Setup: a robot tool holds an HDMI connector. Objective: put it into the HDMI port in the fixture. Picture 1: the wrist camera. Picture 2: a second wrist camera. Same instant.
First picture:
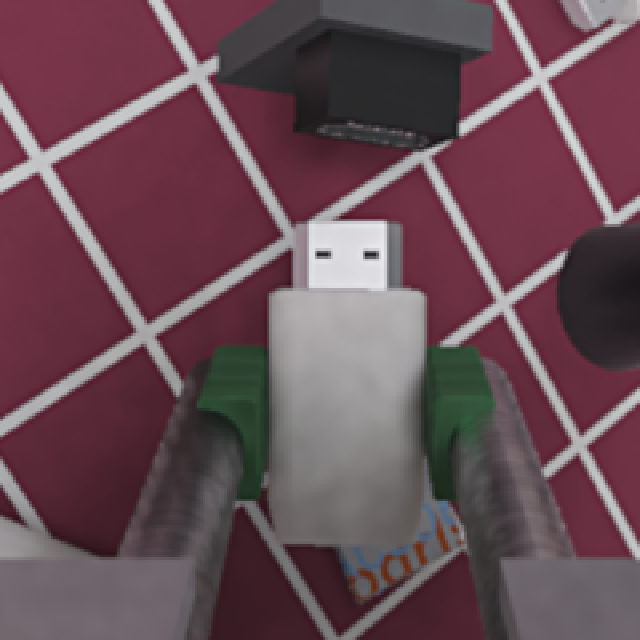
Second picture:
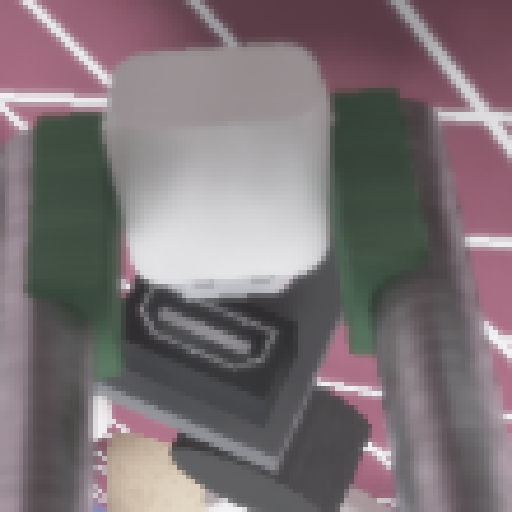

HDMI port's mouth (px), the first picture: (376, 135)
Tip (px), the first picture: (347, 223)
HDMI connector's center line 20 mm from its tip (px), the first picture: (346, 376)
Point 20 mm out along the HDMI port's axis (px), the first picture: (373, 287)
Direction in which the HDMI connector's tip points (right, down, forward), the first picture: [0.01, -1.00, 0.02]
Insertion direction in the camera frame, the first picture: [0.03, -1.00, 0.06]
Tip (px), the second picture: (232, 277)
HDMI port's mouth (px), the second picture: (204, 328)
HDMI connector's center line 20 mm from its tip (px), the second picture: (224, 196)
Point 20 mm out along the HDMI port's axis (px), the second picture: (198, 263)
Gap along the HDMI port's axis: 11 mm
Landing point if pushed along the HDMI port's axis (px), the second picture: (234, 313)
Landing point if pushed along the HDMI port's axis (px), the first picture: (349, 137)
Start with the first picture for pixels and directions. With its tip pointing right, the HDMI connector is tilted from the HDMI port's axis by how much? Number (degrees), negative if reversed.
-1
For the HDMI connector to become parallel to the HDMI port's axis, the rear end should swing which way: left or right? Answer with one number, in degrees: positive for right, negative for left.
-1
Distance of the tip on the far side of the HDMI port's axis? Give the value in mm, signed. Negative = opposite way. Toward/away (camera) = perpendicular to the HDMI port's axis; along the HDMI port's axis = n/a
2
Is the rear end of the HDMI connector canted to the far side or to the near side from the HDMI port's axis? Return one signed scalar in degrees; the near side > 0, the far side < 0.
-2
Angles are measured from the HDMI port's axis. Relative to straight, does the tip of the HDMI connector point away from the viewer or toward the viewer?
toward
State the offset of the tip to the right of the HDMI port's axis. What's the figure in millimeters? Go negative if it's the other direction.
-4
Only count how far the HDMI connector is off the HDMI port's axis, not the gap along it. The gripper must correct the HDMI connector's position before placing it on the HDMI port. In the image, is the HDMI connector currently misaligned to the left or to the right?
To the left
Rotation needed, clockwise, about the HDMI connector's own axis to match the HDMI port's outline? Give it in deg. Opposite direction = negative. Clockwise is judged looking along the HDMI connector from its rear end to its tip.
28
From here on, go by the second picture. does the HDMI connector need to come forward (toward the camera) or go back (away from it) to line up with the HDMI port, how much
forward, 2 mm
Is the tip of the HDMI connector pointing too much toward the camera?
Yes
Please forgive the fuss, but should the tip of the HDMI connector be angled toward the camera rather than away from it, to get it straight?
No
